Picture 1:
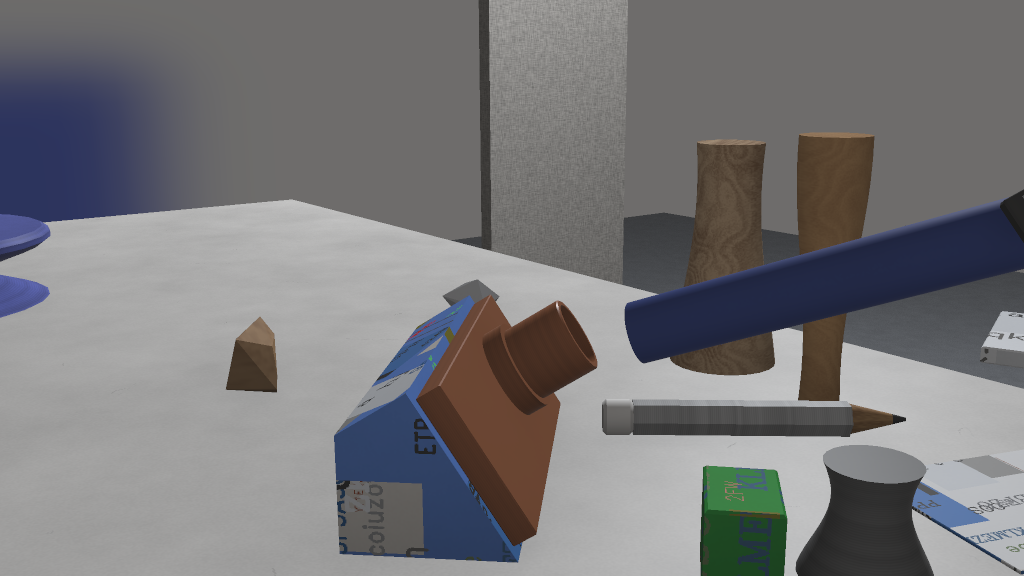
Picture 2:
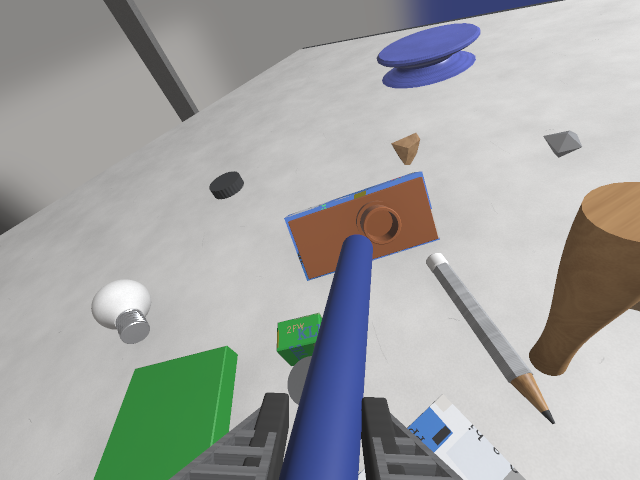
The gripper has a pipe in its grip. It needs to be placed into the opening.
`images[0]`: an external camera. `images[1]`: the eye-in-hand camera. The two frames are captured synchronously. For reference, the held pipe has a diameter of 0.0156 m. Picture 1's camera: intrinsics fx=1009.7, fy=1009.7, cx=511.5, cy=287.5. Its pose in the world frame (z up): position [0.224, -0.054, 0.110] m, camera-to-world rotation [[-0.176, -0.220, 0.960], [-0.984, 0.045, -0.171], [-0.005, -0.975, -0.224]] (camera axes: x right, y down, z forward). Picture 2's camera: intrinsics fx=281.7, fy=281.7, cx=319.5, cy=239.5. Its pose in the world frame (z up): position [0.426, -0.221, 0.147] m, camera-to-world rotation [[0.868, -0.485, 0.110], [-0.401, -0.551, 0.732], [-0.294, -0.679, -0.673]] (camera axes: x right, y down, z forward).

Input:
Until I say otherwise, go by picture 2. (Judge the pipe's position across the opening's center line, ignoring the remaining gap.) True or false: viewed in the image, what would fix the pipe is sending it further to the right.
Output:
True
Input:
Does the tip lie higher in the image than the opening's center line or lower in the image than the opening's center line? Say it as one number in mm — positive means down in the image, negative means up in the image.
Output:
+9
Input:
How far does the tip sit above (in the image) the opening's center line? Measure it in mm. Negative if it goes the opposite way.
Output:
-9
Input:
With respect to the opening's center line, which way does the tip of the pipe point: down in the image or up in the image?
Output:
up
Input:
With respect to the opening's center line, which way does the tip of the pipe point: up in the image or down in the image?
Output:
up
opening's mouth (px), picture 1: (577, 333)
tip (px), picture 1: (636, 332)
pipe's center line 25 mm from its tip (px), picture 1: (734, 307)
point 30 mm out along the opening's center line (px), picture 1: (676, 276)
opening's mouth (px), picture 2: (382, 226)
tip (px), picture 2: (357, 248)
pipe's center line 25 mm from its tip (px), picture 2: (352, 276)
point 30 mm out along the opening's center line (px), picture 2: (394, 236)
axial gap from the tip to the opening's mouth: 16 mm
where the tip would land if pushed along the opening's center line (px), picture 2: (354, 241)
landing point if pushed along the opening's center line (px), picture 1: (582, 363)
